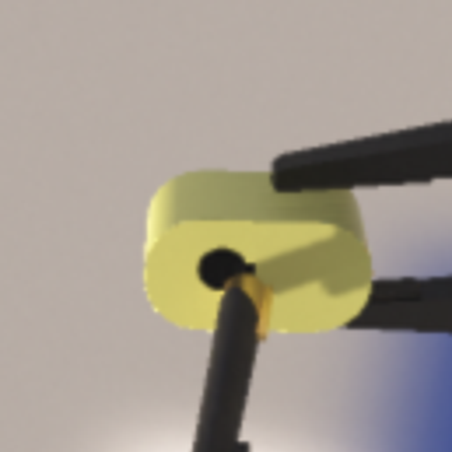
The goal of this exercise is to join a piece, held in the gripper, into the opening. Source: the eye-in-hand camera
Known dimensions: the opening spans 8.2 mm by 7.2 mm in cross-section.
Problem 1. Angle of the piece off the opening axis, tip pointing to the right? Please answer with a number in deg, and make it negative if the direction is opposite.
10
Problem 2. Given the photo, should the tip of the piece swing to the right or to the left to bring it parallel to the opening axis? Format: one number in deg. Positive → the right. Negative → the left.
-10
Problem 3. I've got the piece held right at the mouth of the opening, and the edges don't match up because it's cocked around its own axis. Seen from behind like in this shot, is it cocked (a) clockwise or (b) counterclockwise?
b
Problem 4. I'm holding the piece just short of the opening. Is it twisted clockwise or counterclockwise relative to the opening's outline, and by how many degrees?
Counterclockwise, 7 degrees.
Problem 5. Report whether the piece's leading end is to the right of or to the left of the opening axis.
right
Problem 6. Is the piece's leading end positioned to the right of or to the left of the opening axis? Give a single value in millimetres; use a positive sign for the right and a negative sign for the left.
3.3
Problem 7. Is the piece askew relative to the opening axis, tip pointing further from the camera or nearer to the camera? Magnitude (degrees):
11° nearer
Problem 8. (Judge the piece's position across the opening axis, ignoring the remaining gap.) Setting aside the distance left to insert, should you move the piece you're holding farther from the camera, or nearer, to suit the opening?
Nearer
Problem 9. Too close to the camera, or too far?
Too far.
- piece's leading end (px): (245, 289)
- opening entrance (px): (222, 269)
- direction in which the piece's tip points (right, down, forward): [0.17, -0.63, 0.75]
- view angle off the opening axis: 31°
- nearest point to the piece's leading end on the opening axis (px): (222, 272)
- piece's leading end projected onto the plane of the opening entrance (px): (245, 286)
